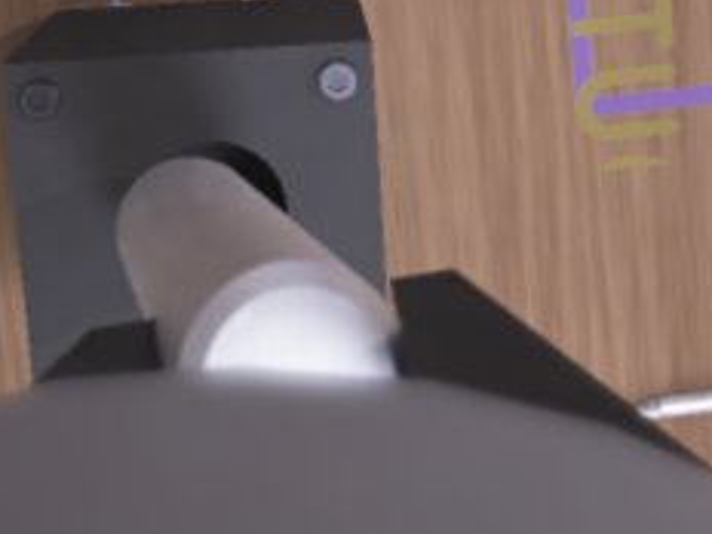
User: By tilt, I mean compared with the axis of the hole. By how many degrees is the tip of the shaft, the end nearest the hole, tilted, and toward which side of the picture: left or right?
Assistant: 8° to the left

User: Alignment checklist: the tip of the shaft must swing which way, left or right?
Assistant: right

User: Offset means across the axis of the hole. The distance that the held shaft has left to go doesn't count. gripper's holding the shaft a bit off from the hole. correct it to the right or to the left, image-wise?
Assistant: to the right

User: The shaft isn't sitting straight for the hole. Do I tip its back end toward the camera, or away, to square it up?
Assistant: Away

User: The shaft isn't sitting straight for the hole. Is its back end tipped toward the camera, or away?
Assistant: Toward

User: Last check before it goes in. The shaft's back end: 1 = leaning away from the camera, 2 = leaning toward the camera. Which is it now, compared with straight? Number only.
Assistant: 2
